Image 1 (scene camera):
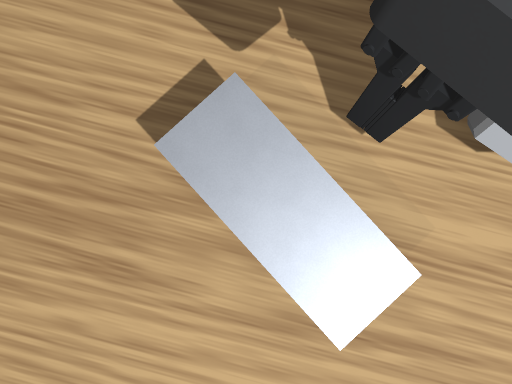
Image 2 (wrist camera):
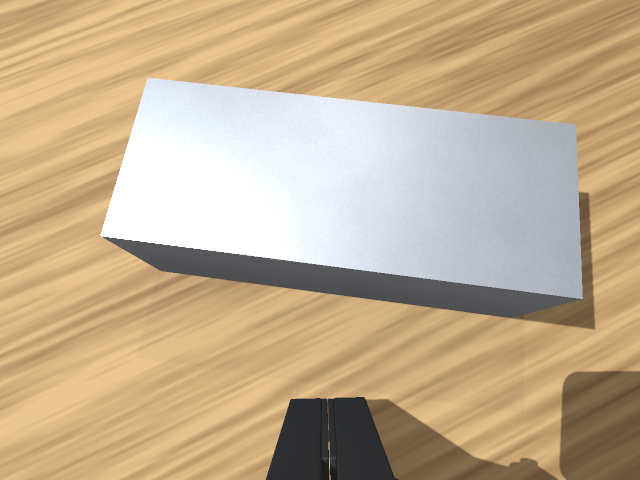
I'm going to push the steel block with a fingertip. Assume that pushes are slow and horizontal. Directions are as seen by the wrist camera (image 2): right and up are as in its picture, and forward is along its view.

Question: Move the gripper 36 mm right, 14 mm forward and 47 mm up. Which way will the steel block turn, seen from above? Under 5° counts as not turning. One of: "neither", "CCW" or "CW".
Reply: CCW

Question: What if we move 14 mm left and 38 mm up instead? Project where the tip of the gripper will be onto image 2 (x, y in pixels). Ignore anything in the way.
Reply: (279, 284)
